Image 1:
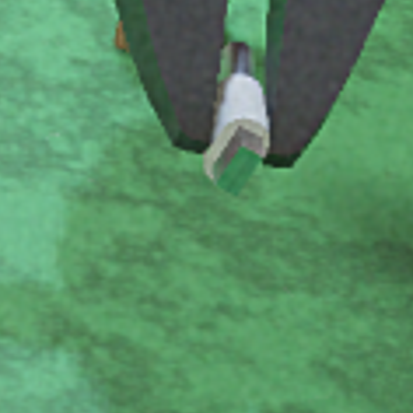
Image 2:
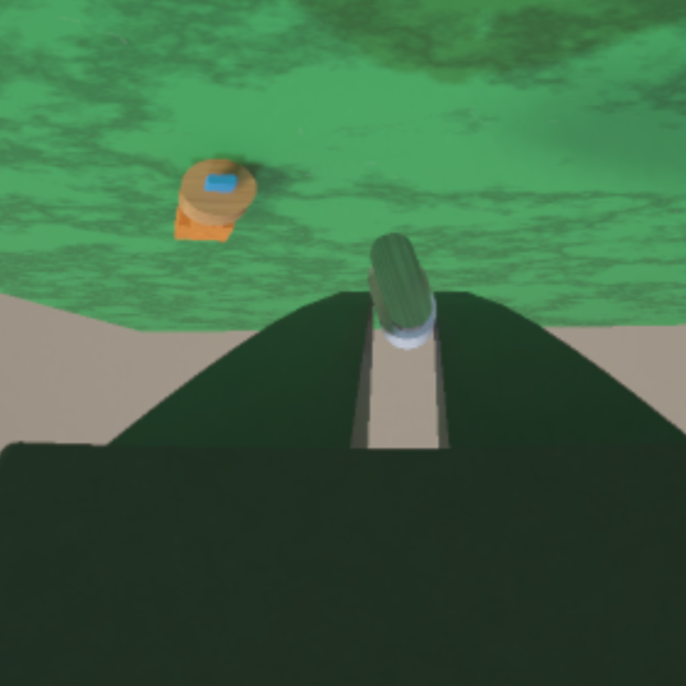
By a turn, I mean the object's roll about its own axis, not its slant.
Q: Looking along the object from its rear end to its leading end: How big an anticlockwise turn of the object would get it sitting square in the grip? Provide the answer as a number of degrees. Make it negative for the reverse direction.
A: -18

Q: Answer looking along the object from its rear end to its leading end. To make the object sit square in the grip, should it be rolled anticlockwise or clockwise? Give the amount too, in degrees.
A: 18° clockwise

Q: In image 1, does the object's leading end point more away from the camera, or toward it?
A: Toward

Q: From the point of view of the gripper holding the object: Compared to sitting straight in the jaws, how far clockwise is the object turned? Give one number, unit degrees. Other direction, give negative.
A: -18
